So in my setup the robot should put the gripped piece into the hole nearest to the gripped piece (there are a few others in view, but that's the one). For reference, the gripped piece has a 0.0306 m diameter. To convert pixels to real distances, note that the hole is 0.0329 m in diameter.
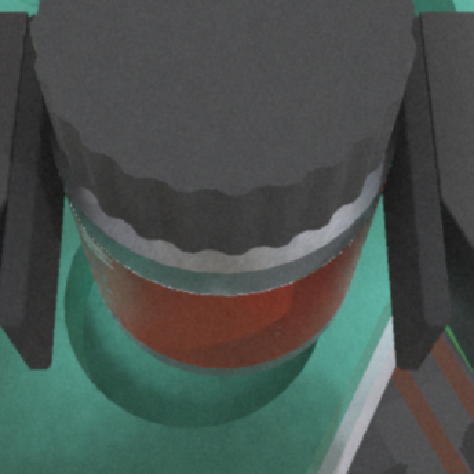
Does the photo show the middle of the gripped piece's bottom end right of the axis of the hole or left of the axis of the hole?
right
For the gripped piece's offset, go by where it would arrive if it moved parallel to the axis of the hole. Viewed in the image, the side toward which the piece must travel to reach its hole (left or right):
Left
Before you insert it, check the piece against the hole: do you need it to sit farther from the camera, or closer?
Closer
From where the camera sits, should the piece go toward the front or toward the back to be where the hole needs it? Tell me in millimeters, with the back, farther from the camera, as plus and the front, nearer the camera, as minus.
-1 mm
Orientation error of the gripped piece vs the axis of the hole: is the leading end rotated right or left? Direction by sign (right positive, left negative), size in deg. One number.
-3
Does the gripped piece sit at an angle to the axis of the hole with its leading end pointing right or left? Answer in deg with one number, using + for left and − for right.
3
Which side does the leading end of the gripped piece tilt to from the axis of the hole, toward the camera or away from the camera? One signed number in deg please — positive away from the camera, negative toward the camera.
1
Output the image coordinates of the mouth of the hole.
(194, 293)
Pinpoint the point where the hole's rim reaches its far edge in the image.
(168, 177)
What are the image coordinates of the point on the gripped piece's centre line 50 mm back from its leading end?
(223, 18)
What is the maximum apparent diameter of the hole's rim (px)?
263 px
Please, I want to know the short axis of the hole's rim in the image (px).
251 px
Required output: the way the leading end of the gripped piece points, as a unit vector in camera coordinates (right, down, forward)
[0.00, 0.48, 0.88]
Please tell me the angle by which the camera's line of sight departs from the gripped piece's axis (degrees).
20 deg
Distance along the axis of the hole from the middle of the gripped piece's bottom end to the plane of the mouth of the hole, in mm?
9 mm
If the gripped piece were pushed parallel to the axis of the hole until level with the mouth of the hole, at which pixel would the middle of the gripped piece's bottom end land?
(228, 276)
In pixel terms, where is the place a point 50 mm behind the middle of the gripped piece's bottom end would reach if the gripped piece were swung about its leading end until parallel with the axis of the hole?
(182, 18)
